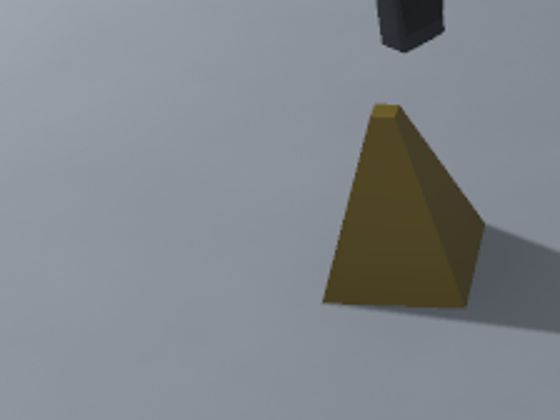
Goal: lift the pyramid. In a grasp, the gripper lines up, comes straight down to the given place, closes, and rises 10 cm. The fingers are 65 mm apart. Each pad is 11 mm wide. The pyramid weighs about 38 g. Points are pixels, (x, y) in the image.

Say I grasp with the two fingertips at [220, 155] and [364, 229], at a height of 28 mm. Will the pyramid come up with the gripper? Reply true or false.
false
